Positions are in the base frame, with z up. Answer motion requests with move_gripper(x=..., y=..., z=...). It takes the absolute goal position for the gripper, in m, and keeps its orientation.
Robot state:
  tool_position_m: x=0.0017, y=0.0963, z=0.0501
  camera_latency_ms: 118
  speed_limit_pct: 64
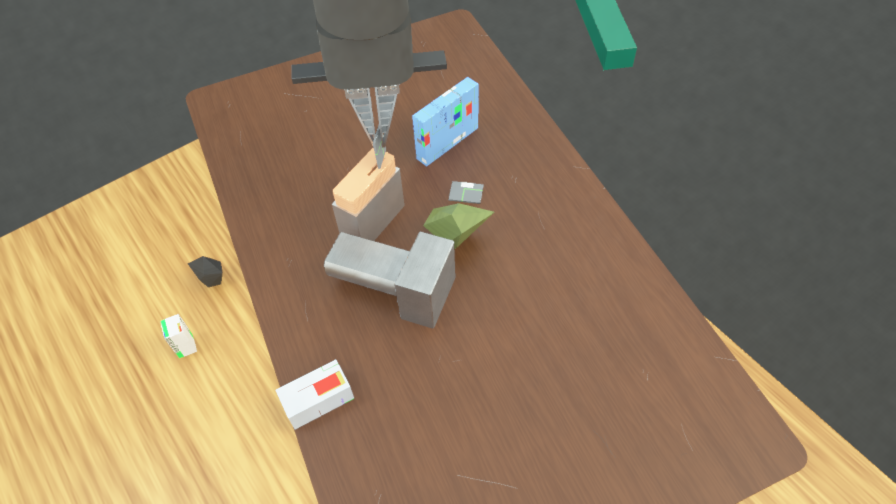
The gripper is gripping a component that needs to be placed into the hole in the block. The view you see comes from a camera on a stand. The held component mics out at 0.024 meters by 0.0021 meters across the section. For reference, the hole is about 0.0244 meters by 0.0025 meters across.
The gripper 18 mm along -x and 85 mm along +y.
move_gripper(x=-0.0163, y=0.1813, z=0.0501)
